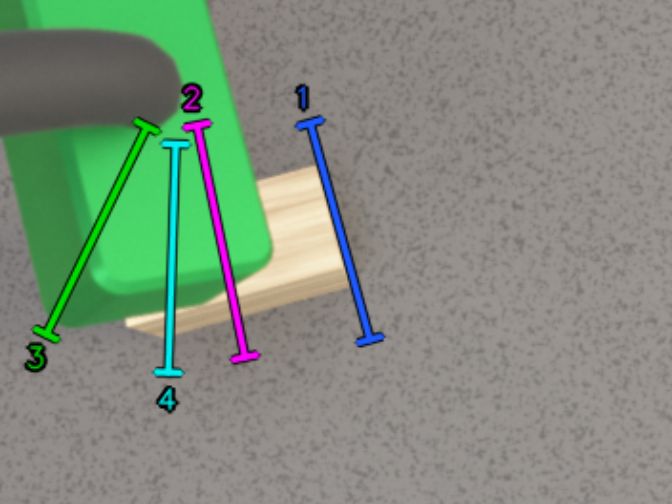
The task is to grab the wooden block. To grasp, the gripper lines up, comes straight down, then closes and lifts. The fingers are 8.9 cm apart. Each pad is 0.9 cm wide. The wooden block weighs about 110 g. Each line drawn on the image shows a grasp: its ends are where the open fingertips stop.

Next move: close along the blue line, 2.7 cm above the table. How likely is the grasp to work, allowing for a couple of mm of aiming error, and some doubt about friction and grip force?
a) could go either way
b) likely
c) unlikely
b
